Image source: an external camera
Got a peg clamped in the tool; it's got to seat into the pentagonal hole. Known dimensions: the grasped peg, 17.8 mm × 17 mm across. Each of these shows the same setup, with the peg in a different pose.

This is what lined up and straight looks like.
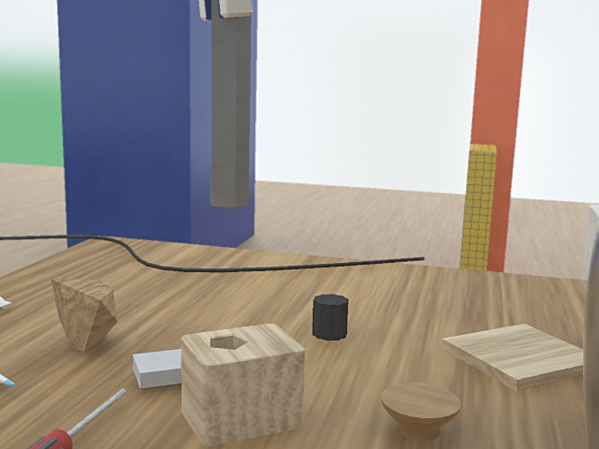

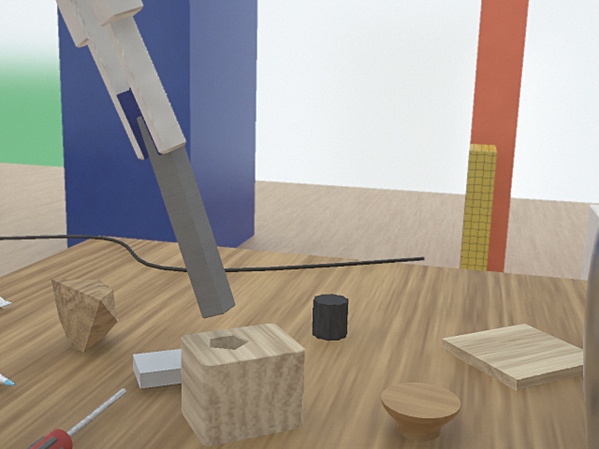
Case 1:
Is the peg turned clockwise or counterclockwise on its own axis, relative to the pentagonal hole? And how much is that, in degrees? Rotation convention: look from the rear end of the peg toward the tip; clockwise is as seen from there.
counterclockwise, 1°
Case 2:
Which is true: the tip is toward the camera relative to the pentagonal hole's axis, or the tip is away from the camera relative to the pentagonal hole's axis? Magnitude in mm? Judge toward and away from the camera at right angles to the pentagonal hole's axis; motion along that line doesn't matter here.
away, 15.6 mm
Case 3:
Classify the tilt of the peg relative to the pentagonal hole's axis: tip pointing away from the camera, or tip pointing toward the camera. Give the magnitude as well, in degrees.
toward, 5°
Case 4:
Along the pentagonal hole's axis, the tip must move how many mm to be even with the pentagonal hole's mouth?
9.6 mm

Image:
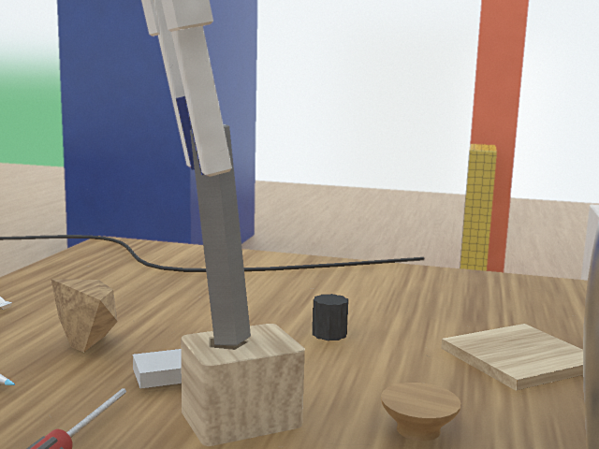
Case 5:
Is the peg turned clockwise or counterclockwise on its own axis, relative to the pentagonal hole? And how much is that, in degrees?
clockwise, 3°
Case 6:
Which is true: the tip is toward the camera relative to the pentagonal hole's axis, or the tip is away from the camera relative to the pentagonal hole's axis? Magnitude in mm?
toward, 1.2 mm
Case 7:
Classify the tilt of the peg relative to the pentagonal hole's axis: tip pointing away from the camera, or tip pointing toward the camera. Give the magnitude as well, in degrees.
away, 1°
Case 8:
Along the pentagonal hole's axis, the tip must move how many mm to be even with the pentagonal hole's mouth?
1.6 mm

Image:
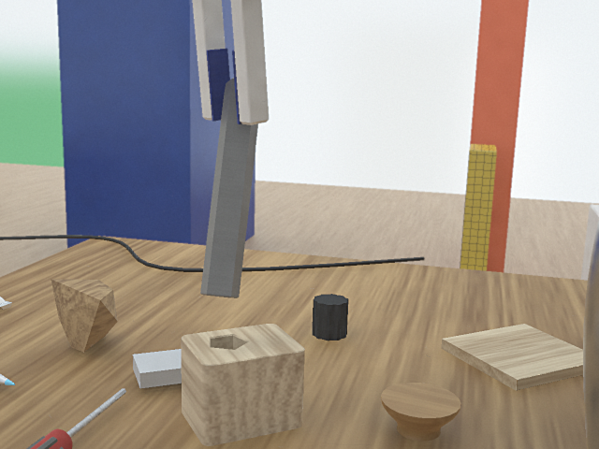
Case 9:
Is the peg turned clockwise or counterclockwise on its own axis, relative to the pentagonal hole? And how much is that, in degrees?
counterclockwise, 14°
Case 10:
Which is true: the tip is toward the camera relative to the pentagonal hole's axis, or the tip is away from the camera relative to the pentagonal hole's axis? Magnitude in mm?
toward, 6.9 mm
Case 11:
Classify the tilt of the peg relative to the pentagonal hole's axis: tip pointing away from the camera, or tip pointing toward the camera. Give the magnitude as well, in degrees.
toward, 18°
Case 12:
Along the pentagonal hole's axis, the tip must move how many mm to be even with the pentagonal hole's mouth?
24.8 mm

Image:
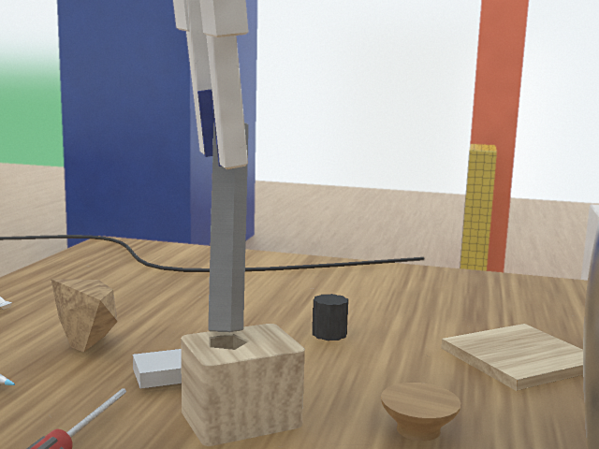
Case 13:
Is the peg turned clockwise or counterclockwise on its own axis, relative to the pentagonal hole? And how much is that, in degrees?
0°
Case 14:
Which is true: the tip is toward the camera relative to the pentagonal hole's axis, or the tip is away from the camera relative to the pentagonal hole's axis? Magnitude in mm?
away, 4.6 mm
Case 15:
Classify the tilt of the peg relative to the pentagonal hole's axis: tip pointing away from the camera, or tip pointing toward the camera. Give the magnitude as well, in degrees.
toward, 15°
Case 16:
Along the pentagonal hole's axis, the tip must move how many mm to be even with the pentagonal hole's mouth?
3.9 mm

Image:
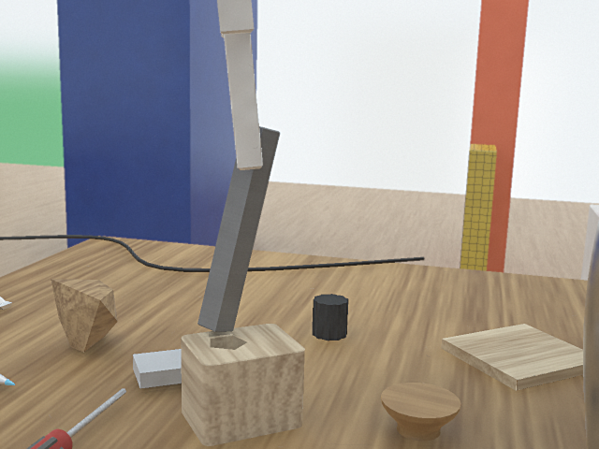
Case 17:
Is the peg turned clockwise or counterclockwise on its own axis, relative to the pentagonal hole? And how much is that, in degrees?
clockwise, 20°
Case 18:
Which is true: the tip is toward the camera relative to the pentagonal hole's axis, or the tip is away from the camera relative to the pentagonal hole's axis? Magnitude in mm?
away, 15.0 mm
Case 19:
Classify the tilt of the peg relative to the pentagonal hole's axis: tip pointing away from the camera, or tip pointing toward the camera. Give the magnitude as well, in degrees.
toward, 5°
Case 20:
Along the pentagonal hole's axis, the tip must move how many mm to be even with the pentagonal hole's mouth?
1.8 mm

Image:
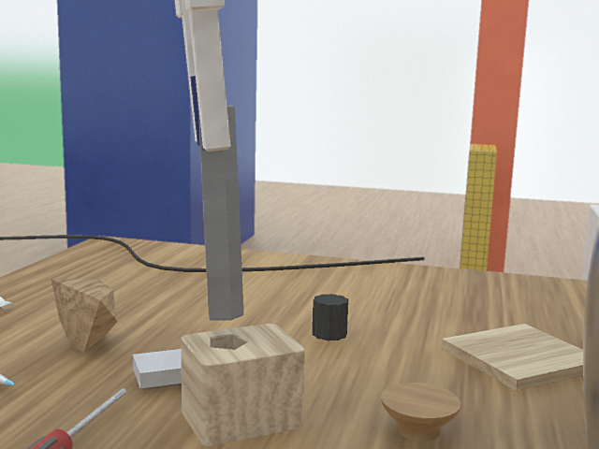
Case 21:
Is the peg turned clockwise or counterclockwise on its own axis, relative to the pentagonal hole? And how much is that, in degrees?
counterclockwise, 2°
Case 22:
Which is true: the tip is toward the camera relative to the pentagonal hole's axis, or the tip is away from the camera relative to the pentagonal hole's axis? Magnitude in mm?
away, 7.5 mm
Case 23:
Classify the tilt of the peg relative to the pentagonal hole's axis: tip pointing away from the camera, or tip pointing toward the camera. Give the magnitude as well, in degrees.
toward, 7°
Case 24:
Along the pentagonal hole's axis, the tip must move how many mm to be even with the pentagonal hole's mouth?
9.6 mm

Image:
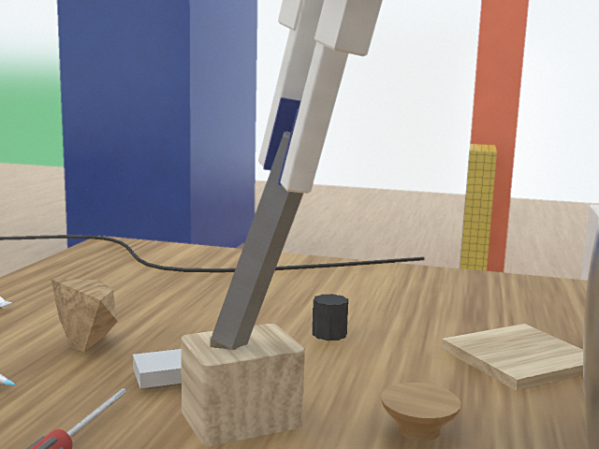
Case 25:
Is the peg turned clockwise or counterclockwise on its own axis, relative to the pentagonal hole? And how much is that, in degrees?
clockwise, 9°
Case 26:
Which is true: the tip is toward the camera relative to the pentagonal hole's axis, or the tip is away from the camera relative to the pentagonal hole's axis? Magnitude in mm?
toward, 5.3 mm
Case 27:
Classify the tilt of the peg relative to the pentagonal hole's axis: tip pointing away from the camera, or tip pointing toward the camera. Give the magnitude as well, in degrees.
away, 7°
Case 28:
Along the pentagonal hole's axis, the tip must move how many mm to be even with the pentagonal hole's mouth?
3.2 mm
